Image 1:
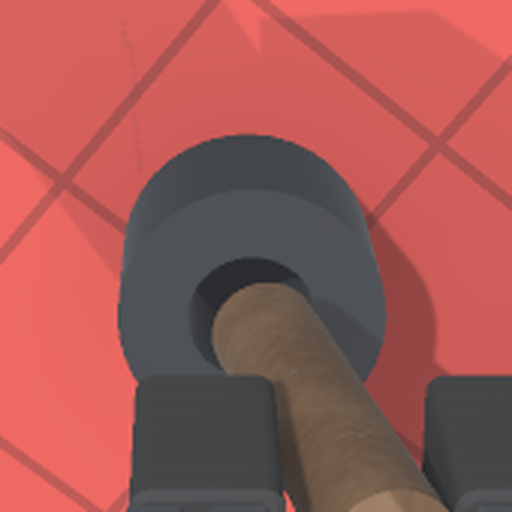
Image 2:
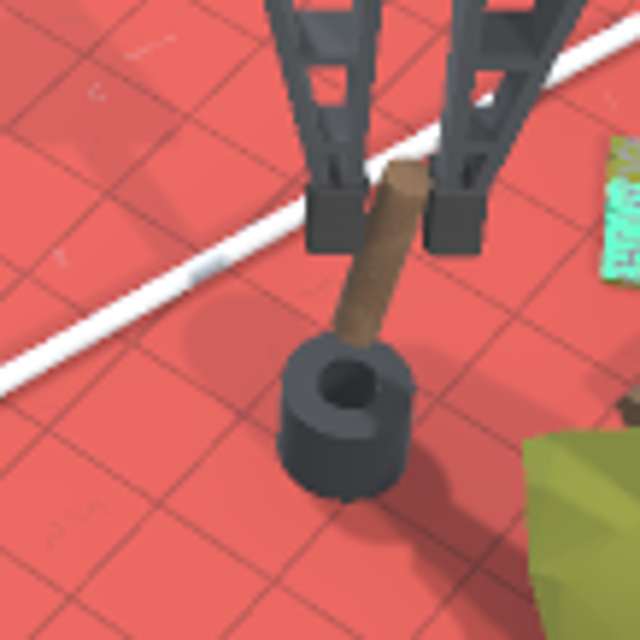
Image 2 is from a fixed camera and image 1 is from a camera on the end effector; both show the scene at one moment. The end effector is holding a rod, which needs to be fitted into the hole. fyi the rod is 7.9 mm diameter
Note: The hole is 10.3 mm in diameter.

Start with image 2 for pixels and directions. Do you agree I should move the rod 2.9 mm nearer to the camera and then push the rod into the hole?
No. Tilt the rod's back end 10° to the left, pivoting on its leading end. Then make that move, and push it straight in.
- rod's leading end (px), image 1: (264, 332)
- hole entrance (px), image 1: (251, 318)
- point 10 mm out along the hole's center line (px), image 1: (256, 365)
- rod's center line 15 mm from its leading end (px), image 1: (310, 411)
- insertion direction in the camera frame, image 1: [0.00, -0.31, 0.95]
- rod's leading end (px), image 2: (354, 326)
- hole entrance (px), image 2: (348, 384)
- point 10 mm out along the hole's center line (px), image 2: (352, 343)
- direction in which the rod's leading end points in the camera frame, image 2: [-0.17, 0.78, 0.60]
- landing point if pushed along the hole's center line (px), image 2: (350, 369)
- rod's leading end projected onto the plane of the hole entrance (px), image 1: (259, 283)
